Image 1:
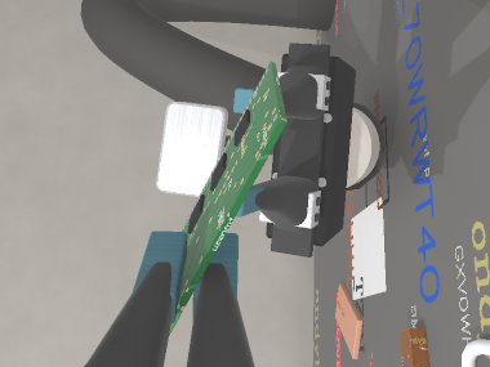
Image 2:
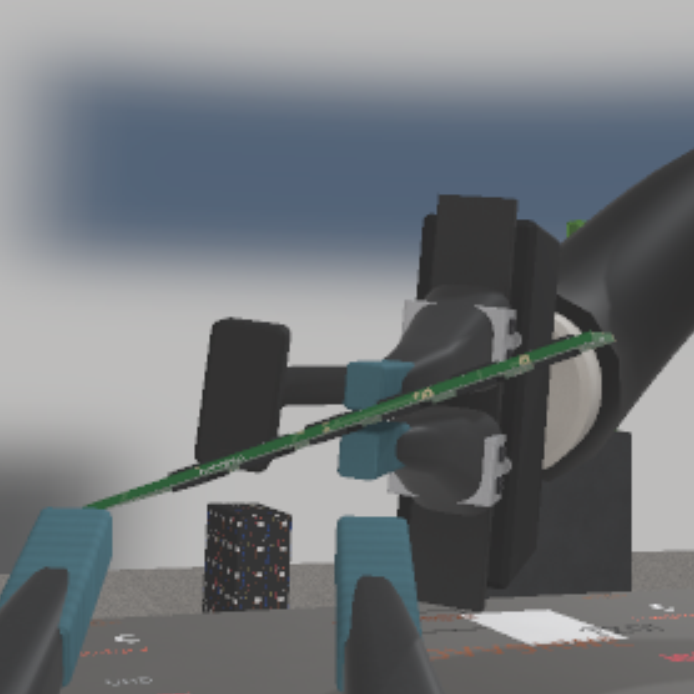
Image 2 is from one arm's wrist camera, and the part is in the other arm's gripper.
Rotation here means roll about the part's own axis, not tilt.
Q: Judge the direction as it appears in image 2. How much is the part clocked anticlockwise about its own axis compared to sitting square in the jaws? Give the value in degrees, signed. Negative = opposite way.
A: 25

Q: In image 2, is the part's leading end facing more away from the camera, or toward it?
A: Toward

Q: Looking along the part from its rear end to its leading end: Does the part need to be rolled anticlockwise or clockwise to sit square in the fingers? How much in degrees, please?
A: Anticlockwise, 25 degrees
